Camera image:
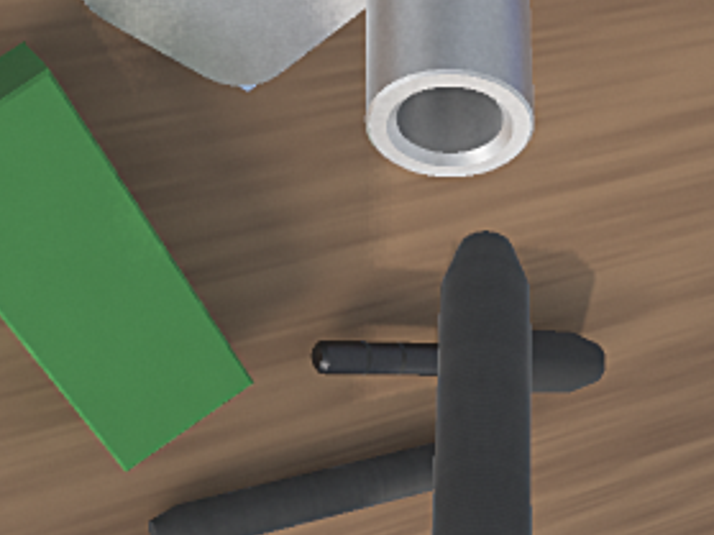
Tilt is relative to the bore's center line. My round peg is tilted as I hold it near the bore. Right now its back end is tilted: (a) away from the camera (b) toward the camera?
b
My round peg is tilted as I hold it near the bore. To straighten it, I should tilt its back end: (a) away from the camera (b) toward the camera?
a
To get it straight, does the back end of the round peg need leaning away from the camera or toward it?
Away from the camera
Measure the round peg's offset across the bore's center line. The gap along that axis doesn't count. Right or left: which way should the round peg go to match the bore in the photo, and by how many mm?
Left, 3.8 mm
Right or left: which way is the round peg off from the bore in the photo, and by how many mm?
Right, 3.8 mm
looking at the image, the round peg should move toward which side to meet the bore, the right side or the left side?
the left side
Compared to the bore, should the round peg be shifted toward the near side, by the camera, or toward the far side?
Toward the far side, 4.2 mm.
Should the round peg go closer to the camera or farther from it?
Farther
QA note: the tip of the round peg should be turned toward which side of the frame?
Left
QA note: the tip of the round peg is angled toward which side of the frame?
Right
